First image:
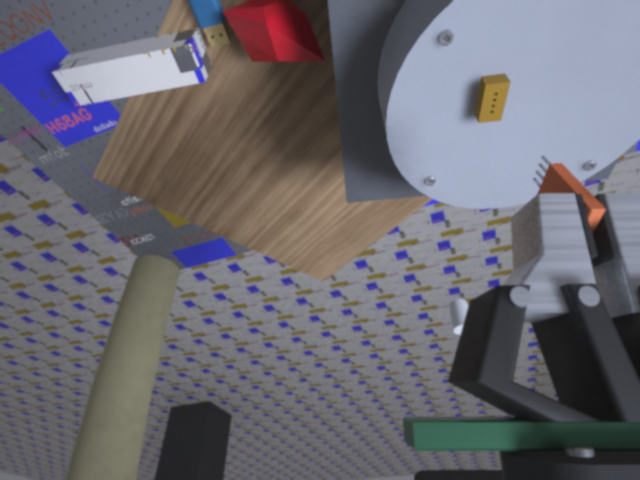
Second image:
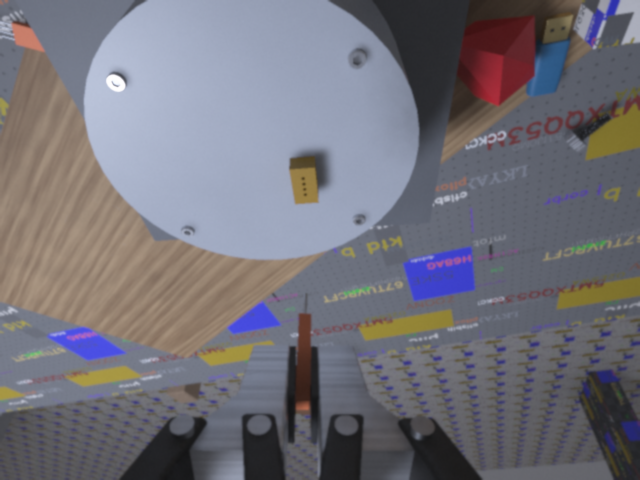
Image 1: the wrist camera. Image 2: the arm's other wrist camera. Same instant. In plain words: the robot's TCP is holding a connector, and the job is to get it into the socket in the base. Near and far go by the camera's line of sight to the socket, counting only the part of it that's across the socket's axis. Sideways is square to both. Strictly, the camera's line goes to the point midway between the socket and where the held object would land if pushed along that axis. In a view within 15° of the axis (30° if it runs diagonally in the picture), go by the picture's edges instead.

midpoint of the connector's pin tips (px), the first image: [538, 167]
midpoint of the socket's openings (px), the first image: [493, 103]
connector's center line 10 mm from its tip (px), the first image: [553, 185]
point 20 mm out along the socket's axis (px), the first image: [510, 132]
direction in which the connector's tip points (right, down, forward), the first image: [-0.01, -0.65, 0.76]
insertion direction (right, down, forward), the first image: [0.00, -0.75, 0.66]
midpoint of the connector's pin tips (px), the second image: [305, 299]
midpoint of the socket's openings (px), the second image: [304, 186]
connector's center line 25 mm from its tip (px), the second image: [303, 387]
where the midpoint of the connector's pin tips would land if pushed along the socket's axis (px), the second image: [306, 195]
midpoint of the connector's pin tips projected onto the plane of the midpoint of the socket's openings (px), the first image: [495, 93]
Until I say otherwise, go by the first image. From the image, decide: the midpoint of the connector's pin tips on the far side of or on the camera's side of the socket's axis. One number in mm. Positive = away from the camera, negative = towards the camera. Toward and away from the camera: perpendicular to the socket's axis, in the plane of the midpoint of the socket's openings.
-4
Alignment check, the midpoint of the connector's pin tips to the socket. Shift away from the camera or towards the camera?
away
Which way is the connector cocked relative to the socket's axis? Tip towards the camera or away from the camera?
away
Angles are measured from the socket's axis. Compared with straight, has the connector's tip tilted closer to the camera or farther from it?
Farther from the camera.
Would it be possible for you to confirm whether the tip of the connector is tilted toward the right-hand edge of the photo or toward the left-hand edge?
It is tilted toward the left-hand edge.
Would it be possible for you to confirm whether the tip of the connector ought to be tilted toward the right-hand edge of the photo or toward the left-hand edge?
It ought to be tilted toward the right-hand edge.
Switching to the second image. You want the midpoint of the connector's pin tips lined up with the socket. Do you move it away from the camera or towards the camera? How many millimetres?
towards, 4 mm
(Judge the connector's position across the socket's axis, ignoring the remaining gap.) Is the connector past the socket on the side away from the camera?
Yes
